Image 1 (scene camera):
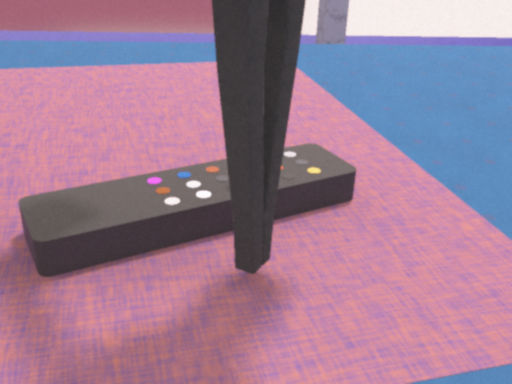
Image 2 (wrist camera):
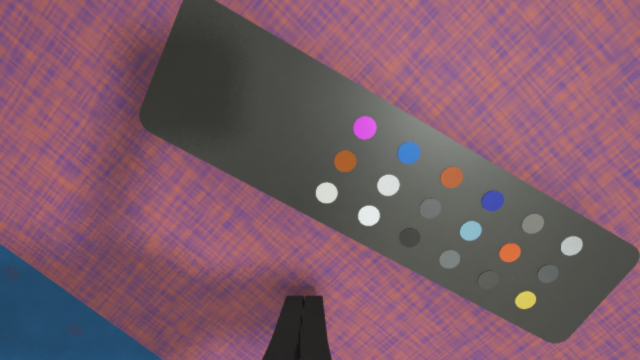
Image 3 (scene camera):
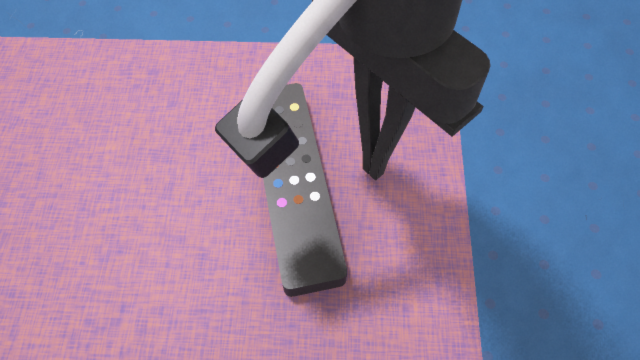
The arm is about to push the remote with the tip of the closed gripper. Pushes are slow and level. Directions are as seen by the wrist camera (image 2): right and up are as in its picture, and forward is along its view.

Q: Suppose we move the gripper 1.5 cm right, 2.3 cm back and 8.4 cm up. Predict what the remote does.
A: It slides, and turns clockwise by about 35° (seen from above).
